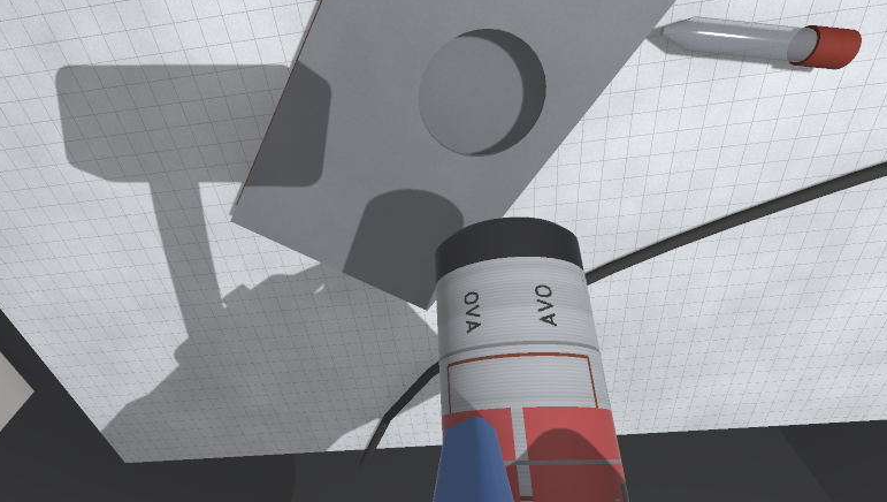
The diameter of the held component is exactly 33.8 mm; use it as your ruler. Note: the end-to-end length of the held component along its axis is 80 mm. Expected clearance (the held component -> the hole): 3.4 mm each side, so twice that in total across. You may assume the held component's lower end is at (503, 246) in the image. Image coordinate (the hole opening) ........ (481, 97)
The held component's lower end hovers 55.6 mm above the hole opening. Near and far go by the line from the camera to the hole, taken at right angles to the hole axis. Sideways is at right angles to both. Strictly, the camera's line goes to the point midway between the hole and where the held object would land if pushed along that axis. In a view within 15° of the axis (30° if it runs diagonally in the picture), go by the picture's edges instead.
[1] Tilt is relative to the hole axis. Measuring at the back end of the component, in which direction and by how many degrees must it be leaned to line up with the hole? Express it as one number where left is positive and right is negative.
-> -9.2°
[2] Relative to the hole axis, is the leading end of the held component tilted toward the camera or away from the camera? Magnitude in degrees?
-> Toward, 30.2 degrees
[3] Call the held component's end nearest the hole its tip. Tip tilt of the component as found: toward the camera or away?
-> As found, the tip is tilted 30.2° toward the camera.
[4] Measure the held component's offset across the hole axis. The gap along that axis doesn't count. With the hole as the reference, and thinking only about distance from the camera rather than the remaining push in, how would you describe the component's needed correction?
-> Closer to the camera
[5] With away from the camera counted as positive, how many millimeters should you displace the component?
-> -19.0 mm
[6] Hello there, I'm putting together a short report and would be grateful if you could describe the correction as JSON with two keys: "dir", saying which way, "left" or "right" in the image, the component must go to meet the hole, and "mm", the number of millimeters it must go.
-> {"dir": "right", "mm": 6.7}
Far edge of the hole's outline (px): (498, 152)
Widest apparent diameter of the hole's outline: 133 px
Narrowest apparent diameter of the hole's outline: 122 px
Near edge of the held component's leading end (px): (486, 220)
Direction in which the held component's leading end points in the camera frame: [-0.01, -0.90, 0.43]
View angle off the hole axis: 17.4 degrees
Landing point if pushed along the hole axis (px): (478, 156)
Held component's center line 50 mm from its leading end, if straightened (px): (554, 429)
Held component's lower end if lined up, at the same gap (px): (510, 169)
